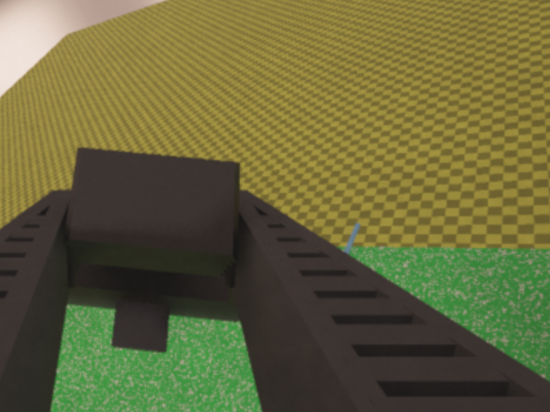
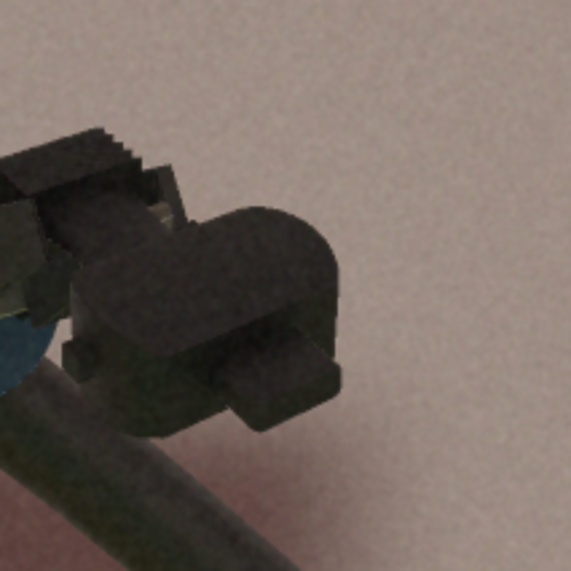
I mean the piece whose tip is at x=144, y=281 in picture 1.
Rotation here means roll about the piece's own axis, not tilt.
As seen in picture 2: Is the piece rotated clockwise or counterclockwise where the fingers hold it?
counterclockwise
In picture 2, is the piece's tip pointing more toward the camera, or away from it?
toward
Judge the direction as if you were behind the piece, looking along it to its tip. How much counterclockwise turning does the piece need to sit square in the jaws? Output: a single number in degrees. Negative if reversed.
6
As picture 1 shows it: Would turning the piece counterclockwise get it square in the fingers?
yes
